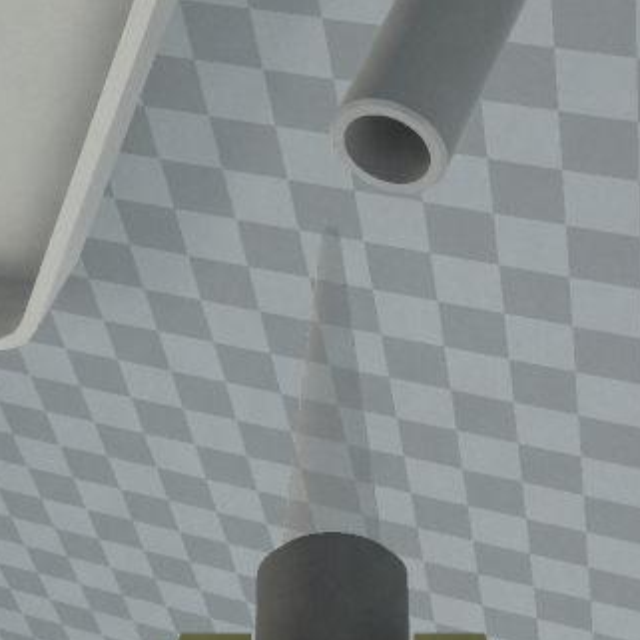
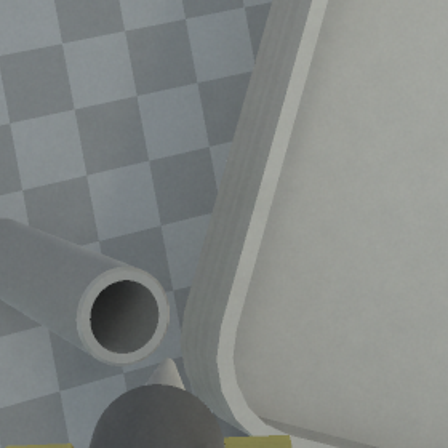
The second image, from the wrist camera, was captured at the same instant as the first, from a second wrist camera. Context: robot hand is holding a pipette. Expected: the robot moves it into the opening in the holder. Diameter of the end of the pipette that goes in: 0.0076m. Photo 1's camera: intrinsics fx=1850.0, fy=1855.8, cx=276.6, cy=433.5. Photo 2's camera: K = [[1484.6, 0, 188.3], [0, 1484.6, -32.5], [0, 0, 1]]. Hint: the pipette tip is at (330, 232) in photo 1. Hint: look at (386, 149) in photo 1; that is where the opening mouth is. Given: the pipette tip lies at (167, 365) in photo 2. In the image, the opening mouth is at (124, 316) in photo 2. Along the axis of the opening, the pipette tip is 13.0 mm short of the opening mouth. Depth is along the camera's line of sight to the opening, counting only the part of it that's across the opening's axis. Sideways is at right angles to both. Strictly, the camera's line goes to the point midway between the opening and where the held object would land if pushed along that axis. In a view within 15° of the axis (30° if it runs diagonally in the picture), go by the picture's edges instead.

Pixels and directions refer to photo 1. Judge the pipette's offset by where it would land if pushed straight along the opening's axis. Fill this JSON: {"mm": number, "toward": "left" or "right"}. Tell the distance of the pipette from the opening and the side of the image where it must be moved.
{"mm": 1.1, "toward": "right"}

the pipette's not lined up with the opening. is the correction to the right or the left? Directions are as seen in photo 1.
to the right

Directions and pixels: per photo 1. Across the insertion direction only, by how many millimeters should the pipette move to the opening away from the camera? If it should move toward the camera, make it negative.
+2.7 mm

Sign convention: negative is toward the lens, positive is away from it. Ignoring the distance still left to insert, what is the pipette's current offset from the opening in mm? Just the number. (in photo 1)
-2.7

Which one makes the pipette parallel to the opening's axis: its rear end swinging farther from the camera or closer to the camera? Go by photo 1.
Farther

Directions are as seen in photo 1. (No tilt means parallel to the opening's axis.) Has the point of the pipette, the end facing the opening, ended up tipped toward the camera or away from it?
Away from it

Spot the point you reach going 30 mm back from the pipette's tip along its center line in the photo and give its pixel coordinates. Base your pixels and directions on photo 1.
(331, 546)

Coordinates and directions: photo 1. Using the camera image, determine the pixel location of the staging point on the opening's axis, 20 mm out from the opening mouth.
(302, 319)

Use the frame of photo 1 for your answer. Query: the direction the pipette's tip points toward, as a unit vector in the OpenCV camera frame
[0.01, -0.82, 0.58]

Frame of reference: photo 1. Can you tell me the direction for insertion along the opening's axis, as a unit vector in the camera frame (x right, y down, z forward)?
[0.37, -0.76, 0.53]

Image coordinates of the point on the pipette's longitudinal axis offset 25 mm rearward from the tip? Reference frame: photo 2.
(160, 428)

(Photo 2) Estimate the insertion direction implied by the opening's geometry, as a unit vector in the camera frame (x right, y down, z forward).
[-0.35, 0.07, 0.93]

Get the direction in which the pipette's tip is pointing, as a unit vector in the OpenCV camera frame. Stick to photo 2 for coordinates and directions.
[0.01, 0.05, 1.00]

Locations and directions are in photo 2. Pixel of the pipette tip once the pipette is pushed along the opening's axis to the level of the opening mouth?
(127, 343)

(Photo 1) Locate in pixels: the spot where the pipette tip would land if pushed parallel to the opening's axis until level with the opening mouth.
(384, 124)

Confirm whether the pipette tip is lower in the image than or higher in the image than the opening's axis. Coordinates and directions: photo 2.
Lower

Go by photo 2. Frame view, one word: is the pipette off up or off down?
down
